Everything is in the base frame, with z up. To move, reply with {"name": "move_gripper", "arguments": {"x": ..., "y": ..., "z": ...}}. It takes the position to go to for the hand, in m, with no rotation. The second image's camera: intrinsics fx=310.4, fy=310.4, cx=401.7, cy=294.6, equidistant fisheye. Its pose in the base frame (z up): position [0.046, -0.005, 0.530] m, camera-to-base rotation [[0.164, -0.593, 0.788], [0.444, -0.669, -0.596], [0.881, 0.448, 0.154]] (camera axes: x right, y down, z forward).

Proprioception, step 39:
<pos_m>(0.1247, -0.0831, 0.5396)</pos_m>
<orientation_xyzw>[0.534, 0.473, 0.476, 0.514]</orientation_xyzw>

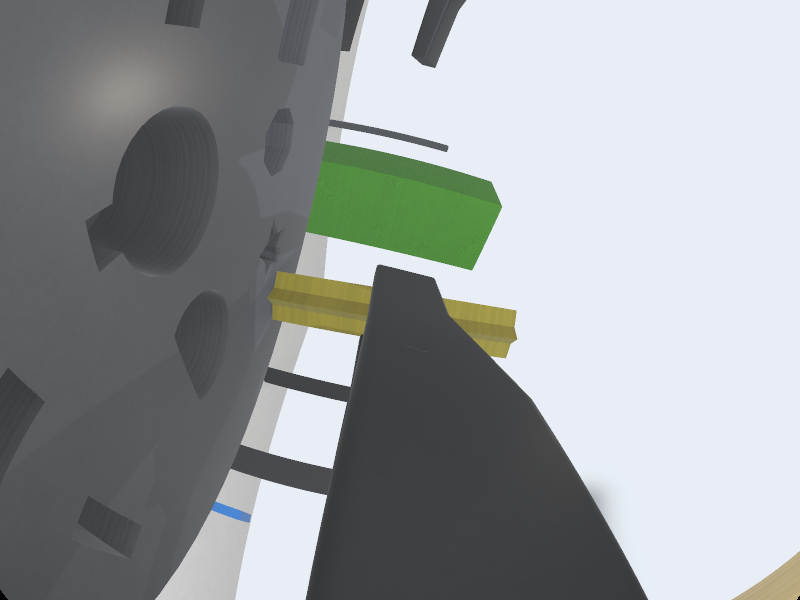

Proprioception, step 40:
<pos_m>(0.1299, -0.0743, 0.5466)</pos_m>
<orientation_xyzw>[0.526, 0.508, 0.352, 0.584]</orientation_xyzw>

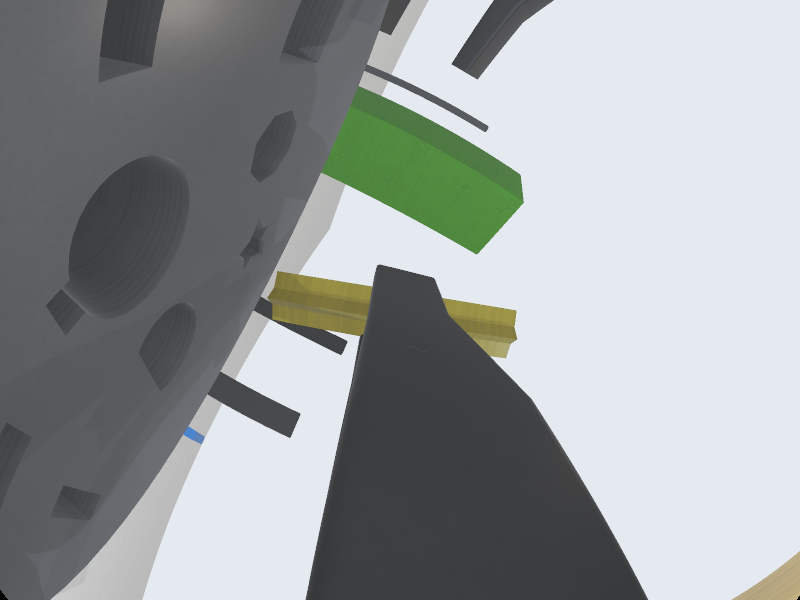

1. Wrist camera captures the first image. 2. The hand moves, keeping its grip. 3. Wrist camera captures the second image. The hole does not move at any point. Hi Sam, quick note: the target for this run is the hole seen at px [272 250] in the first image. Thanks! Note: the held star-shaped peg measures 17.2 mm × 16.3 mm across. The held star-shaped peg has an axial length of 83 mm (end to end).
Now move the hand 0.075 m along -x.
{"name": "move_gripper", "arguments": {"x": 0.0549, "y": -0.0743, "z": 0.5466}}
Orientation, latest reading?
[0.526, 0.508, 0.352, 0.584]
